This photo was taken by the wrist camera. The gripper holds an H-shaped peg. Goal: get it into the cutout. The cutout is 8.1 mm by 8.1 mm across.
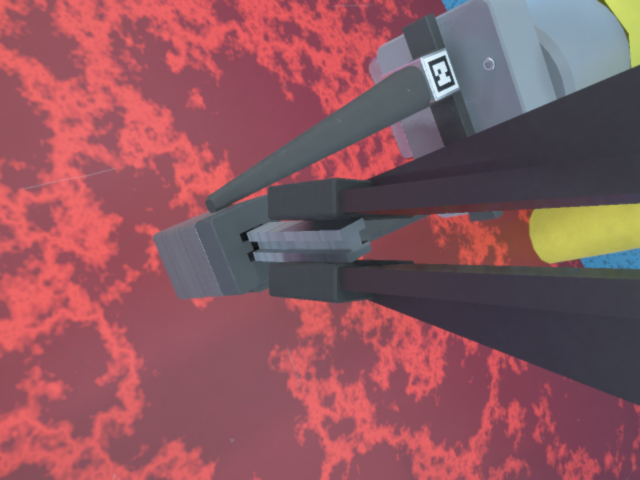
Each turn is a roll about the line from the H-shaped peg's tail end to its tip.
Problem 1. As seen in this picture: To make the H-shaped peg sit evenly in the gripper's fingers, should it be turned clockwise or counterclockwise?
Clockwise
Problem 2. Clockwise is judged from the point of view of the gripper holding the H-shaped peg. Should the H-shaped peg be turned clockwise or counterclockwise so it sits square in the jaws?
Clockwise
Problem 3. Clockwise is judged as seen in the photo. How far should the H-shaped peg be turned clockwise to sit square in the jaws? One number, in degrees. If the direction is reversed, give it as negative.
21
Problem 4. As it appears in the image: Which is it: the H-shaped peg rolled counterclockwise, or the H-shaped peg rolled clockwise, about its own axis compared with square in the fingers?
Counterclockwise
